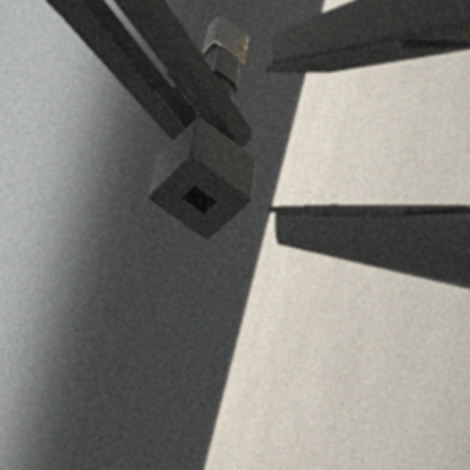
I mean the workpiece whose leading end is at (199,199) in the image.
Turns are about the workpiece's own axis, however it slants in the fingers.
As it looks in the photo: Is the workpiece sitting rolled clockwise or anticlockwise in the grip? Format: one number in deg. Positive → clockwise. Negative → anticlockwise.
+6

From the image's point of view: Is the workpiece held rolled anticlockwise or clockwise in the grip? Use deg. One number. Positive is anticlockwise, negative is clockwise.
-6

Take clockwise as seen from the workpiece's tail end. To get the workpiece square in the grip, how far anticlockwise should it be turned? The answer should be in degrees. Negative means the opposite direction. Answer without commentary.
-6
